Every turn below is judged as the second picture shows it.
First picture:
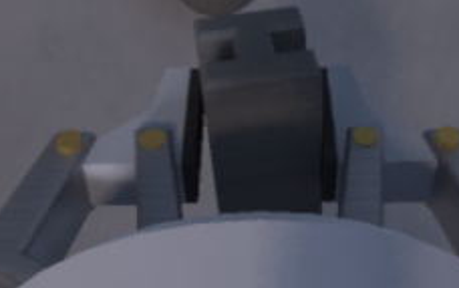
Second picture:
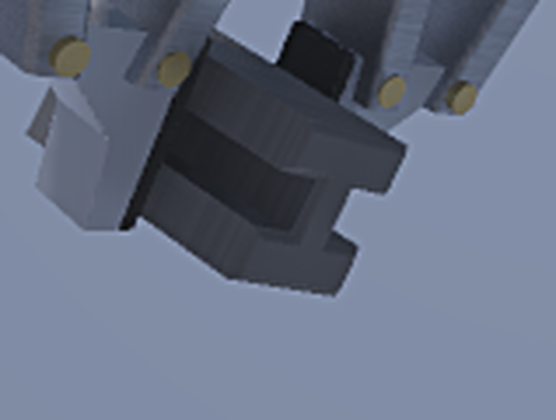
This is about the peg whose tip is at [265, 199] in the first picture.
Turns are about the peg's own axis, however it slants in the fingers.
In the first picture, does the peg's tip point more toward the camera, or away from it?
away

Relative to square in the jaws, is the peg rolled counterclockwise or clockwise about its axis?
clockwise
